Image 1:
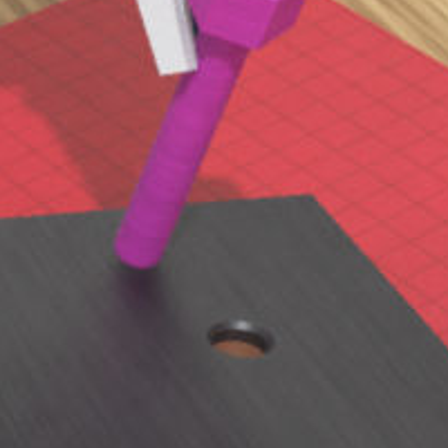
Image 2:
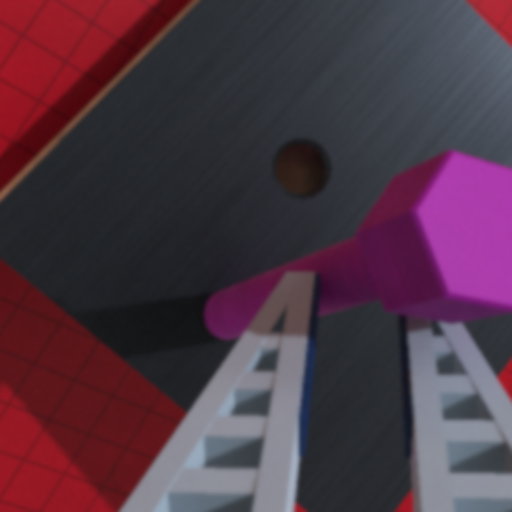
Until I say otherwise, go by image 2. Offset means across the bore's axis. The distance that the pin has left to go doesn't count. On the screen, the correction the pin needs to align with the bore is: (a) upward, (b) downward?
(a) upward

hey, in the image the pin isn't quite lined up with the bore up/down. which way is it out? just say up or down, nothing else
down

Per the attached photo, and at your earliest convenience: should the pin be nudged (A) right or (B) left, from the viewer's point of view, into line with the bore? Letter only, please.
A

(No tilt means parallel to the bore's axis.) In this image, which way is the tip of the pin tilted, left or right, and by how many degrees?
Left, 15 degrees

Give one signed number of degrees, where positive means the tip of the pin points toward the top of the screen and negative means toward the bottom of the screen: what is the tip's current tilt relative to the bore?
-16
